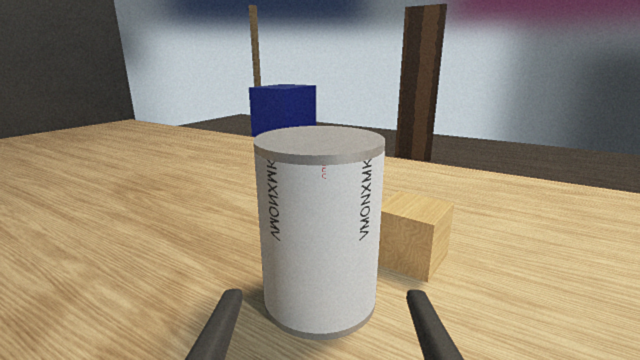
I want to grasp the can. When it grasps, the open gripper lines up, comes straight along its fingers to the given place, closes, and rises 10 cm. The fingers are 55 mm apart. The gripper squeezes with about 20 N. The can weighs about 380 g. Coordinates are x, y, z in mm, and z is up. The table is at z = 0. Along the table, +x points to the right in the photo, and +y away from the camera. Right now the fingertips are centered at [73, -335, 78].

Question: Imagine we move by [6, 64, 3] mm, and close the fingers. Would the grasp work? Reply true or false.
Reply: false

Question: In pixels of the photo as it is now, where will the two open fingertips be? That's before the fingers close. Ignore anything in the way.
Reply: [280, 209] and [388, 209]

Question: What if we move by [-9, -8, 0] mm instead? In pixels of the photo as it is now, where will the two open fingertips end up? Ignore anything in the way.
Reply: [210, 311] and [385, 312]

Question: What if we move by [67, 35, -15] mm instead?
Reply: [410, 271] and [534, 272]

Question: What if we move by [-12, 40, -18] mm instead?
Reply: [237, 271] and [356, 271]

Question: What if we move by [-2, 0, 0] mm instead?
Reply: [237, 294] and [400, 295]
